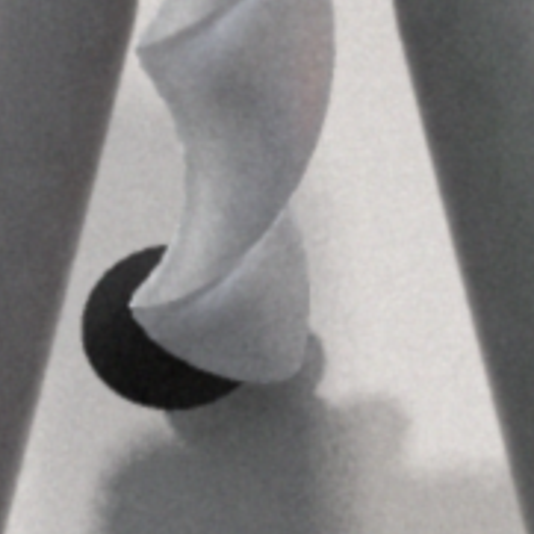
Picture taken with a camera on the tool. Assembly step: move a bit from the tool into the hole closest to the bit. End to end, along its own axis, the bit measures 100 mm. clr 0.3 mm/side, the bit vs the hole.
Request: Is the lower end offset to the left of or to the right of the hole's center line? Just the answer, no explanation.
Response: right
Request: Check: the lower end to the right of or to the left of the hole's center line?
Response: right
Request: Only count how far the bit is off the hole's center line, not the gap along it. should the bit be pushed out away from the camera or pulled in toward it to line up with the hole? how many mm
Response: pushed out away from the camera, 1.9 mm
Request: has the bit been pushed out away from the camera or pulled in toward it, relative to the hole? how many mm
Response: pulled in toward the camera, 1.9 mm
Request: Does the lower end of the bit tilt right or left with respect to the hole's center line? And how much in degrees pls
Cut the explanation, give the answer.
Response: 2° left
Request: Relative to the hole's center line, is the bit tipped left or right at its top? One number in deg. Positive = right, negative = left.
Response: 2
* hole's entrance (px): (173, 325)
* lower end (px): (218, 336)
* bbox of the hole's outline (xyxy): [80, 244, 267, 410]
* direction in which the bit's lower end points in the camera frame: [-0.04, 0.66, 0.75]
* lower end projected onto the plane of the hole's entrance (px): (218, 358)
